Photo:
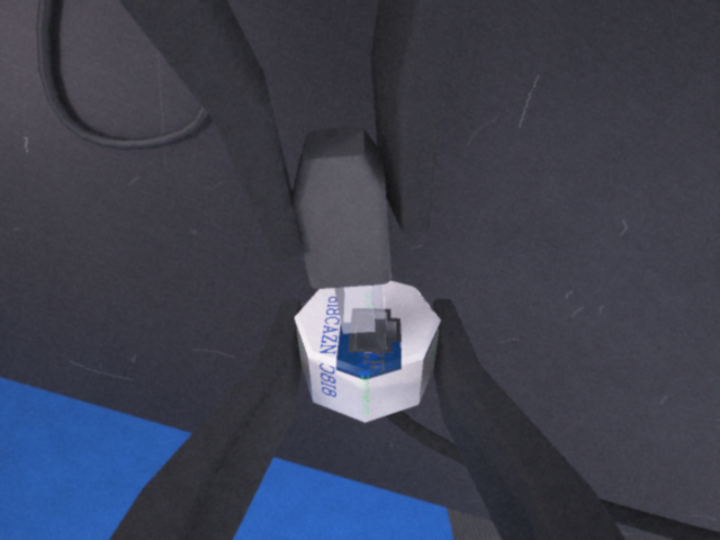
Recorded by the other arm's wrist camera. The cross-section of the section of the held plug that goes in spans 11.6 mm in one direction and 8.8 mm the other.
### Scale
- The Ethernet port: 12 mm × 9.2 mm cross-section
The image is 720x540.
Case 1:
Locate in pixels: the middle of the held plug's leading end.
(359, 312)

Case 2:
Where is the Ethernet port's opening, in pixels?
(370, 329)

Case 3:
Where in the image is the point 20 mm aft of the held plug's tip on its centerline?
(348, 239)

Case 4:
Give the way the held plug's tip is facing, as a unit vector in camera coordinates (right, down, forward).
[0.09, 0.75, 0.66]

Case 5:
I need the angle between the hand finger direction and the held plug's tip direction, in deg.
0°

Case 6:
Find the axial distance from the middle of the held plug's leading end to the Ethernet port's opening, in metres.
0.0067 m

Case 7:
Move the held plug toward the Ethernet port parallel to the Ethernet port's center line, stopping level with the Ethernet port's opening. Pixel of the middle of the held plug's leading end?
(359, 334)

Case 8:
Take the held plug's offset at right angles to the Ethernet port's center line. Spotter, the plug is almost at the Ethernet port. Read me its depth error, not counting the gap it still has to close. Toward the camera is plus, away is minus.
+1.8 mm

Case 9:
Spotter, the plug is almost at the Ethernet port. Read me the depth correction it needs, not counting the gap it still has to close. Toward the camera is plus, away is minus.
-1.8 mm

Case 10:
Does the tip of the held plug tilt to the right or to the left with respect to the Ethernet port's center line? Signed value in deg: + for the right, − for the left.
+5

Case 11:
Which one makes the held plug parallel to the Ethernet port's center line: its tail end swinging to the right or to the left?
Right

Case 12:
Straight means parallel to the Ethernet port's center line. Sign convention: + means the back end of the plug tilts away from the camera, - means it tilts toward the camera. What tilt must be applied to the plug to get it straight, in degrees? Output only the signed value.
+7

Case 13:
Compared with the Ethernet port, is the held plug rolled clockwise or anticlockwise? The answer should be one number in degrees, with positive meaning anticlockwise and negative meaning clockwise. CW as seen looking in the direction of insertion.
+2
